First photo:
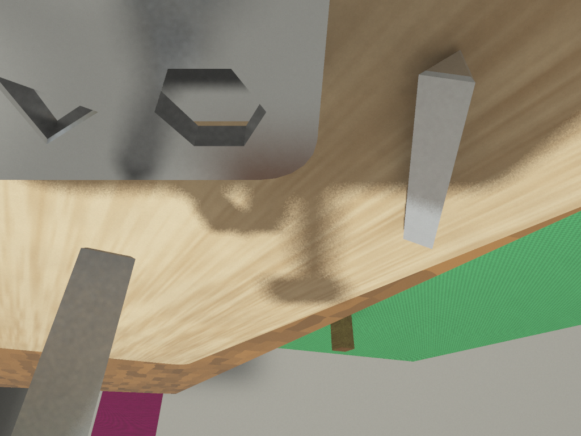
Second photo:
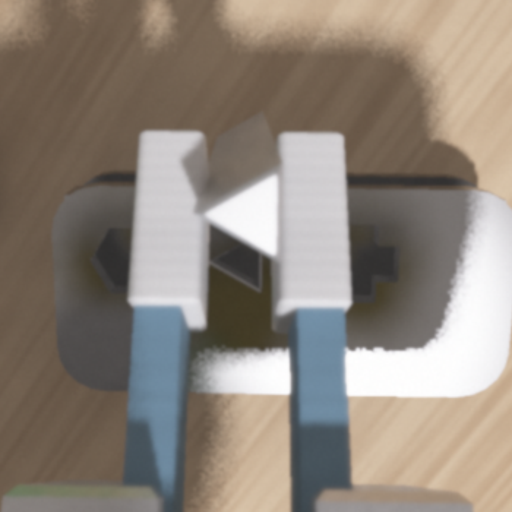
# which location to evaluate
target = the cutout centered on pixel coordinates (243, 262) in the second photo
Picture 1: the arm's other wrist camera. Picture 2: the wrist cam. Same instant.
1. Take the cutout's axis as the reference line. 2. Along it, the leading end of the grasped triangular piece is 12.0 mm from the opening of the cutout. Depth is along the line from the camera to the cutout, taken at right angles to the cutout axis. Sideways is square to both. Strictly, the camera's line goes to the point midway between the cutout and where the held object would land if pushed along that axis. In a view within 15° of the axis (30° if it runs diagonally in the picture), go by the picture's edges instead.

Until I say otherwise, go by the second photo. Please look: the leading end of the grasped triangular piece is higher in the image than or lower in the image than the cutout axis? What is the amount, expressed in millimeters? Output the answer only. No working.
33.1 mm higher

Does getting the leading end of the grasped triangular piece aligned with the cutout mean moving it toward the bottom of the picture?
yes

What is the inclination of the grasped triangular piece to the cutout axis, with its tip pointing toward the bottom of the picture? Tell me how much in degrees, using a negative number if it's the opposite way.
0

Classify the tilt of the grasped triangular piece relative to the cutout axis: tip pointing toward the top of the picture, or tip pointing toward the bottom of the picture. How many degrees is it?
0°
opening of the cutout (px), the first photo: [45, 112]
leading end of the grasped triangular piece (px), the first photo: [108, 256]
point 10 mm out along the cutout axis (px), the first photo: [20, 154]
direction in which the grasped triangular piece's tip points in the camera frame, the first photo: [0.00, -0.84, 0.54]
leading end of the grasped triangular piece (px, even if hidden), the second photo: [247, 136]
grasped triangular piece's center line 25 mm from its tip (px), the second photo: [248, 151]
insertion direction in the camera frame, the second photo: [0.01, -0.21, 0.98]
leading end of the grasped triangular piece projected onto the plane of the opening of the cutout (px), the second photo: [246, 131]
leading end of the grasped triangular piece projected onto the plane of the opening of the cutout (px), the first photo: [121, 213]

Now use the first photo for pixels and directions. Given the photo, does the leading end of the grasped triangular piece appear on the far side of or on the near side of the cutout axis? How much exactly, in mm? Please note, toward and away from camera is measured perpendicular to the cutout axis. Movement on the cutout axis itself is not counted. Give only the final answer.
26.7 mm to the far side

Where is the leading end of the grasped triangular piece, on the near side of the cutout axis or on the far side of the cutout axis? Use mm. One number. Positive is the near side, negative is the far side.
-26.7
